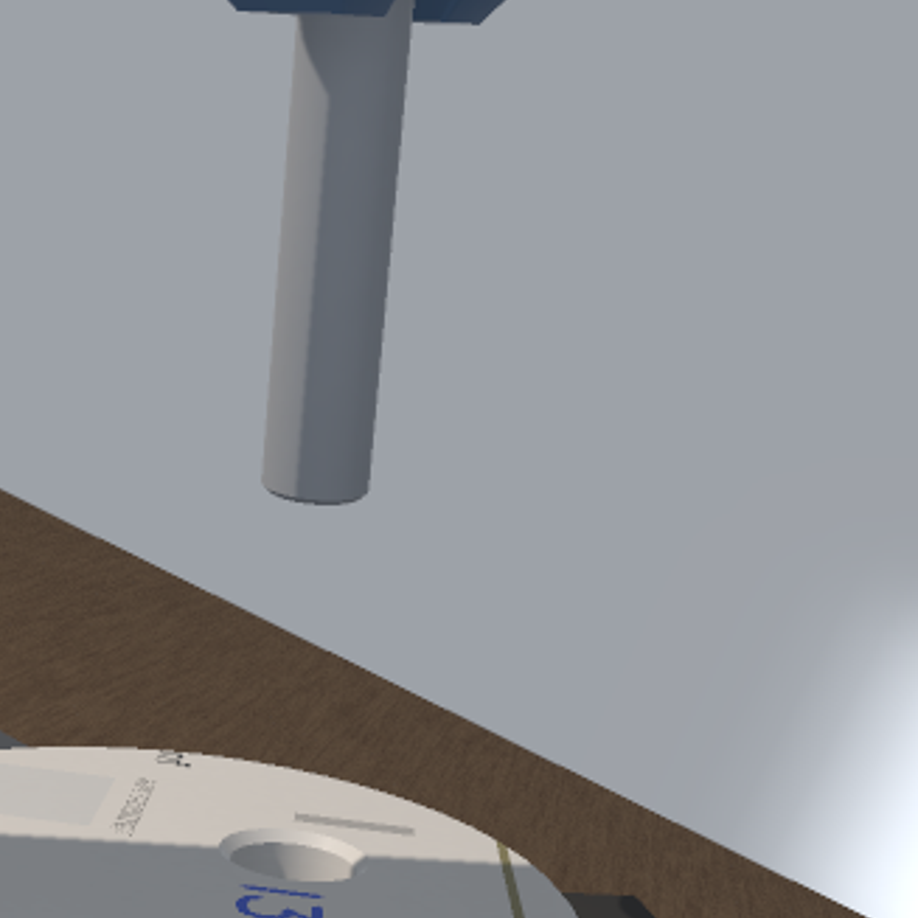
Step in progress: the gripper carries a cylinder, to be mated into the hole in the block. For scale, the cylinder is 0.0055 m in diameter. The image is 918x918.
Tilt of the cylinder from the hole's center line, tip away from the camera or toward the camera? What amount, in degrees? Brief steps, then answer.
If it were straight, the cylinder would be seen about 83° from end-on
It's seen about 74° from end-on
Its back end leans 83 - 74 = 9° toward the camera, so its tip points away from the camera
Answer: away, 9°
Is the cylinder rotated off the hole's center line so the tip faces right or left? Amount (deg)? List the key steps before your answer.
Tip at [314, 491]
20 mm back along its center line: [347, 94]
If it were straight, that would be at [345, 97]
The difference has a component of 1.9 px right
At about 20.54 px/mm, that's 1.9 / 20.54 = 0.1 mm
Its back end leans asin(0.1 / 20) = 0° that way
Answer: 0°
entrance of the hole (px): [293, 853]
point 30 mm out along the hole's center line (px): [339, 278]
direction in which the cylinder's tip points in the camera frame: [-0.05, 0.97, 0.23]
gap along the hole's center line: 19.1 mm
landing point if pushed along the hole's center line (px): [285, 855]
